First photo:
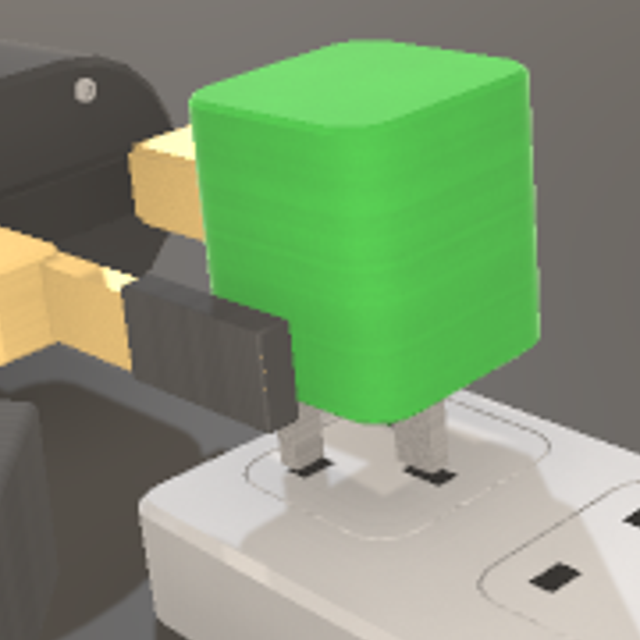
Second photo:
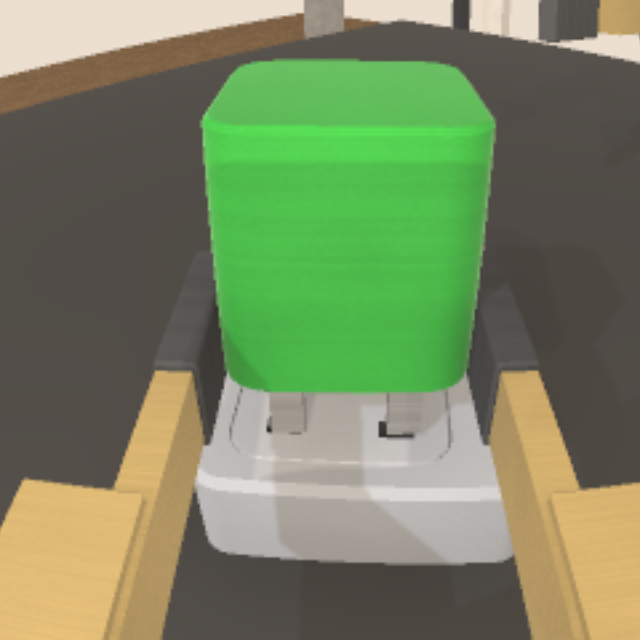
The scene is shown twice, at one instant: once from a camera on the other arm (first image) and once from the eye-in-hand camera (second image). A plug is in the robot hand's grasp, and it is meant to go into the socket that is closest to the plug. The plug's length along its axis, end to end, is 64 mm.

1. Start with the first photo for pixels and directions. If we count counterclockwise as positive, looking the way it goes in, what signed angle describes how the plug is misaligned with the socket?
3°
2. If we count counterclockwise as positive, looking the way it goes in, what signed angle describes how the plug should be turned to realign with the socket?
-3°
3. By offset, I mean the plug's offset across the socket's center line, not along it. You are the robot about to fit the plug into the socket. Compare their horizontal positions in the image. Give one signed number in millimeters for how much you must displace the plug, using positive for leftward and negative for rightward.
-1 mm
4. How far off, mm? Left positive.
1 mm
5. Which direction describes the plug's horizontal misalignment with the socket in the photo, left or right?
Left
